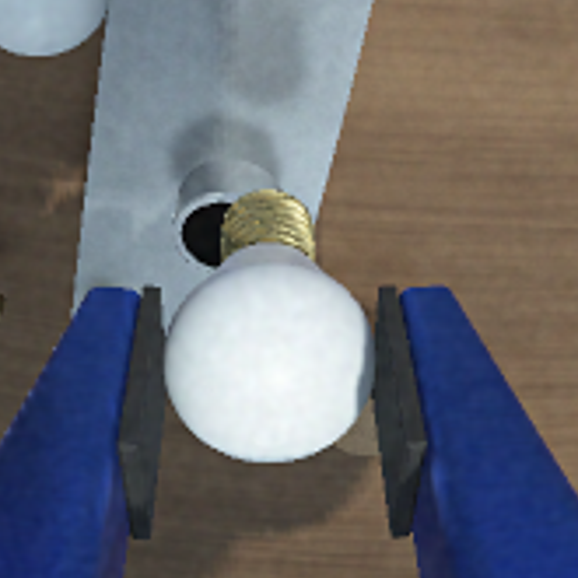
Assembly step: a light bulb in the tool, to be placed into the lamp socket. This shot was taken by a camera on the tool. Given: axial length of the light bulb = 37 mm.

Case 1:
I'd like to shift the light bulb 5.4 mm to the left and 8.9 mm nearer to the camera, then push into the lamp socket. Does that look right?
No. That move goes the wrong way. Tilt the light bulb's tail end 4° to the left, pivoting on its leading end. Shift the light bulb 5.4 mm to the left and 8.9 mm further from the camera. Then guide it straight in.

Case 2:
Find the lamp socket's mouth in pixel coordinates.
[225, 237]

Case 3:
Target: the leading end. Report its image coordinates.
[267, 223]

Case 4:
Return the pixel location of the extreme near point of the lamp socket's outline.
[229, 202]

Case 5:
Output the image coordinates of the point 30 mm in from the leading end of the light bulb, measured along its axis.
[269, 385]

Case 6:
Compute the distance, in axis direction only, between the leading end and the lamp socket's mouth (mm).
7.0 mm

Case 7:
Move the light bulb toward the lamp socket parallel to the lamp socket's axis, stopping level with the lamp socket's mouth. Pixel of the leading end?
[270, 193]

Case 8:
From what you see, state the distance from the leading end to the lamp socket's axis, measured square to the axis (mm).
10.4 mm
